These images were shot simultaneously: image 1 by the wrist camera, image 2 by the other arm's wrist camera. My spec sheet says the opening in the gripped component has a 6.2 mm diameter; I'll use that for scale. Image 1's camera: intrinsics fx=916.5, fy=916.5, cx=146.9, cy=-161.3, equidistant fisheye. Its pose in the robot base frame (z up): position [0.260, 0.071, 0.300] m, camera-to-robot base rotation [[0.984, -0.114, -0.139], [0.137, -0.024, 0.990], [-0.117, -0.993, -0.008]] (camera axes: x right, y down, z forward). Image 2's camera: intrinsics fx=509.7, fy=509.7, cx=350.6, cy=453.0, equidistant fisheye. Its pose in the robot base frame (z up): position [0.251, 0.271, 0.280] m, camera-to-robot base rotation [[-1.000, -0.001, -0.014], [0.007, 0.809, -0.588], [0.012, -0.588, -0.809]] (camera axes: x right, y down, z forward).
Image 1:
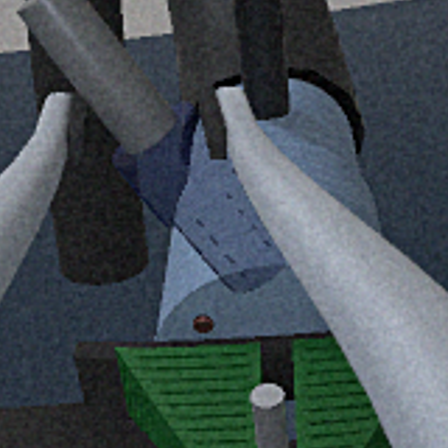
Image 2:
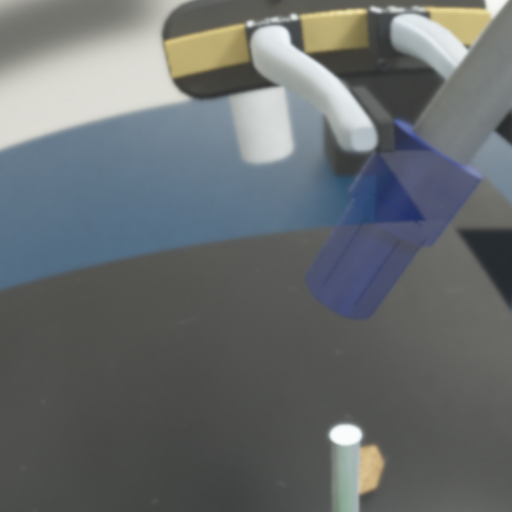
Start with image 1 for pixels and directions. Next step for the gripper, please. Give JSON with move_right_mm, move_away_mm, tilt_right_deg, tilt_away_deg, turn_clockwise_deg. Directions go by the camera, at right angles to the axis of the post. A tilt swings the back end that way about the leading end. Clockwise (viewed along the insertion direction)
{"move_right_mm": -1.3, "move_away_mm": -1.7, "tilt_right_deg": 28, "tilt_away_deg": -10, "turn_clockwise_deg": 0}
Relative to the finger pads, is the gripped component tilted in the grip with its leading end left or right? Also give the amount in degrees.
Right, 34 deg
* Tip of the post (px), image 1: (267,395)
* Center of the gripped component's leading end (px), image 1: (260,265)
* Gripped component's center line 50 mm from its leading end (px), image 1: (65,23)
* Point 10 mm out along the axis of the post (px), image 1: (263,359)
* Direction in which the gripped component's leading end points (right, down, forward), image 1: [0.59, 0.80, 0.04]
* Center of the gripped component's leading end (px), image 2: (339,295)
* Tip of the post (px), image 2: (345,434)
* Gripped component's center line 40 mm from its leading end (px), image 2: (484,86)
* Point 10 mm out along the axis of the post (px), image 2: (345,392)
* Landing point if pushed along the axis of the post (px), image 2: (339,440)
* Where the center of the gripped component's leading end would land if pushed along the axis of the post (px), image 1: (273,387)
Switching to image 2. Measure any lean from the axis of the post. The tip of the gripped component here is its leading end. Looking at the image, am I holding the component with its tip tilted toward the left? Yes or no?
Yes
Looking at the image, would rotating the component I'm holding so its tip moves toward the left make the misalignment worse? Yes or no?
Yes
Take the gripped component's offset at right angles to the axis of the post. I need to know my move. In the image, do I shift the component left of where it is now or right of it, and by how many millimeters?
Right of it, 1 mm
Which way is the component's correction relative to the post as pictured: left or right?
Right
